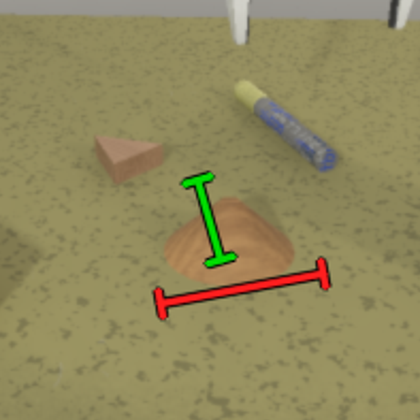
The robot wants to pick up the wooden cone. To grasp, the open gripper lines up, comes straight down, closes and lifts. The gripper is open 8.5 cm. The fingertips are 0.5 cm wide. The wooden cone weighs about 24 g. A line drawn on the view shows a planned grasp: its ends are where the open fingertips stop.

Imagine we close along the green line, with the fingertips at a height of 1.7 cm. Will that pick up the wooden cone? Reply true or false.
false
